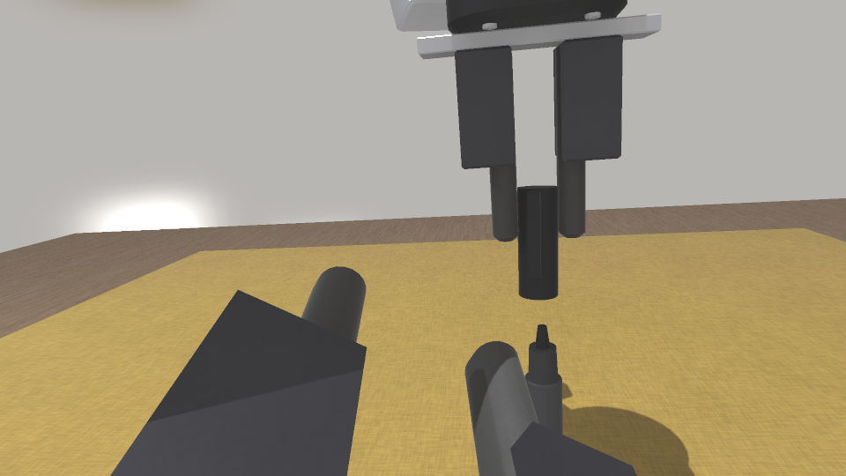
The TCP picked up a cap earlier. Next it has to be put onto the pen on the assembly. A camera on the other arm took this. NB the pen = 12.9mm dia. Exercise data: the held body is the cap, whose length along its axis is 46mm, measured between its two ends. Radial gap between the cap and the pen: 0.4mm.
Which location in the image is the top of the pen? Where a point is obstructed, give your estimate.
[542, 325]

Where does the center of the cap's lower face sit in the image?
[538, 294]

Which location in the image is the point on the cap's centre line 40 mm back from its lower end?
[537, 200]

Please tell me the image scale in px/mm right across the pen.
2.4

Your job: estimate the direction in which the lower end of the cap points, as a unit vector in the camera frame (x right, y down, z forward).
[0.05, 0.98, 0.17]

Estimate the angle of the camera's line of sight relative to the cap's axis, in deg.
73°

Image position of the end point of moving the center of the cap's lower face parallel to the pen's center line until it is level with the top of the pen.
[538, 326]

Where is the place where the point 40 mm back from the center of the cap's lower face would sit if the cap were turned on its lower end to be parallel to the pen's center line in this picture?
[536, 201]

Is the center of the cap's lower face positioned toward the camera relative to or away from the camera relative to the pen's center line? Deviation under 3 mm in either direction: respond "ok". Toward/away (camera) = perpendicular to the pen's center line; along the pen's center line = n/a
ok

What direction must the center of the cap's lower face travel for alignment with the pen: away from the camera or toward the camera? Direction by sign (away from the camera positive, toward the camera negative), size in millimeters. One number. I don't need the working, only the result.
+1

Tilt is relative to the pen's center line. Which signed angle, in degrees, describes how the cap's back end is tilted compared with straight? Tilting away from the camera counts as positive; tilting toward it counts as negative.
+3°

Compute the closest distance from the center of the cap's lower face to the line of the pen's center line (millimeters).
2 mm
